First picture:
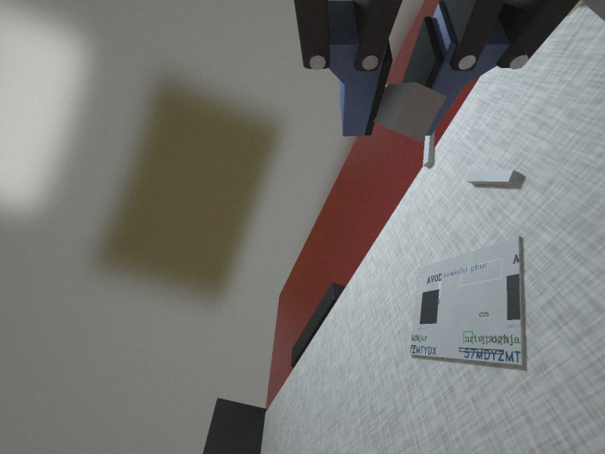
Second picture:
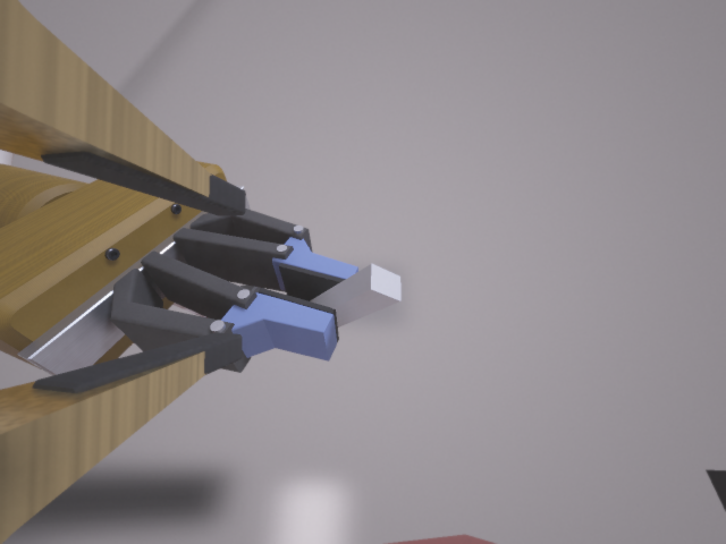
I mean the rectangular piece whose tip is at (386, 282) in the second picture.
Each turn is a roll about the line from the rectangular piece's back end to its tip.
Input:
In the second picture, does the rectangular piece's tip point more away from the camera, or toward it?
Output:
toward

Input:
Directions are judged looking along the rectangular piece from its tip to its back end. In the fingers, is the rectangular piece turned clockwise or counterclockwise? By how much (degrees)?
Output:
counterclockwise, 22.1 degrees
